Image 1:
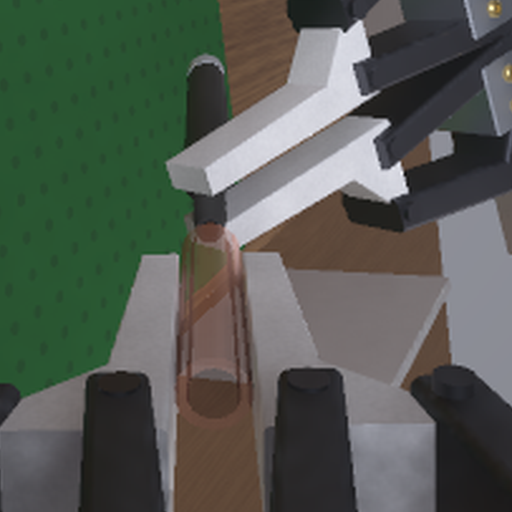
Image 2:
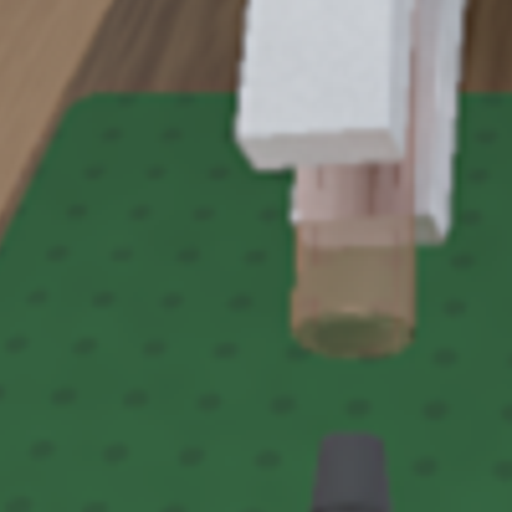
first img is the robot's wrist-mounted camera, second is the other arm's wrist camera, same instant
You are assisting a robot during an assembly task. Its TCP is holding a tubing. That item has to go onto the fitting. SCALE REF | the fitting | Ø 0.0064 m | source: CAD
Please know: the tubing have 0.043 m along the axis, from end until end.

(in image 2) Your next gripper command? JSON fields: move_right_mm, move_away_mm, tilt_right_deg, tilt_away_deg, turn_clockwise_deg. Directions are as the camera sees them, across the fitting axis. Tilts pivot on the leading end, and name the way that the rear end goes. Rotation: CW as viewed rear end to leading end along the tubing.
{"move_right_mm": 0.0, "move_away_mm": 0.0, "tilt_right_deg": 0, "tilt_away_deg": 0, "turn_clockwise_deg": 0}
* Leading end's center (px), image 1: (210, 250)
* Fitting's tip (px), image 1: (210, 229)
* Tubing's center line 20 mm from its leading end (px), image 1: (212, 306)
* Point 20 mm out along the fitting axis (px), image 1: (211, 279)
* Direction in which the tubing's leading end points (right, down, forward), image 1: [0.02, -0.19, 0.98]
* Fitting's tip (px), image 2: (352, 442)
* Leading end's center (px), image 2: (354, 337)
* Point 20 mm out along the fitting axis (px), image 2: (356, 213)
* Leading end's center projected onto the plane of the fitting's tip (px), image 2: (352, 442)
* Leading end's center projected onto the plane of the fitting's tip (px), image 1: (210, 229)
